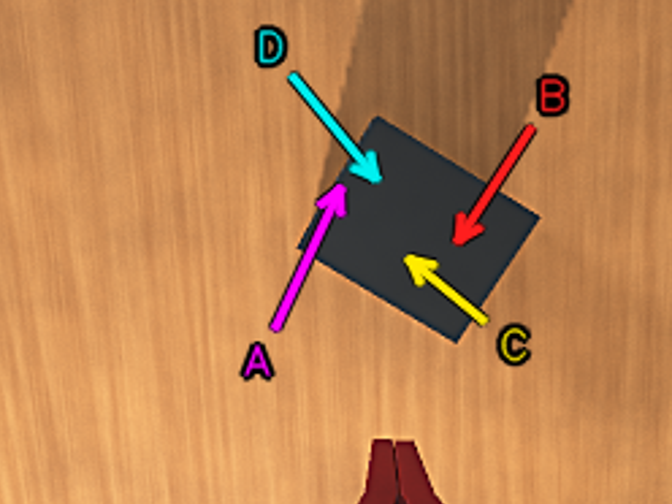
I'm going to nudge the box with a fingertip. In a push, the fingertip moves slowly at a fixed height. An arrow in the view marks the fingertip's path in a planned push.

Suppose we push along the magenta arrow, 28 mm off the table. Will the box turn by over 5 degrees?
Yes
